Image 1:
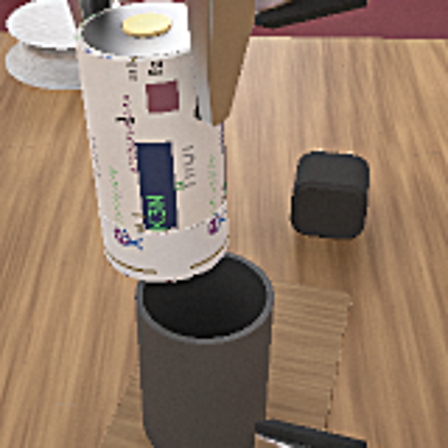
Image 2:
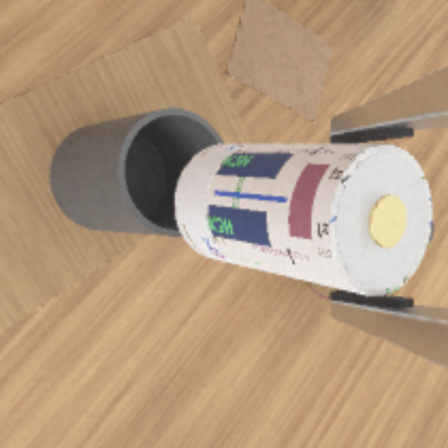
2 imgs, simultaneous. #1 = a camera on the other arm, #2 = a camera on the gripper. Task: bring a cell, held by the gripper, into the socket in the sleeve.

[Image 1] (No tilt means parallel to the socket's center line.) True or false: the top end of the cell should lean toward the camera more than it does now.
True
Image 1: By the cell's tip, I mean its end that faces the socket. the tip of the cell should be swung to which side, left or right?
left
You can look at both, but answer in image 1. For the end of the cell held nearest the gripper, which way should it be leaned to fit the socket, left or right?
right
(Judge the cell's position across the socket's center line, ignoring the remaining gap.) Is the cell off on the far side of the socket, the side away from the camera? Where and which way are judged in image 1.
Yes
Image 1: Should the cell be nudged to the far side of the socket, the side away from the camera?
No
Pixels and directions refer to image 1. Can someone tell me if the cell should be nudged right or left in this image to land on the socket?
It should be nudged right.
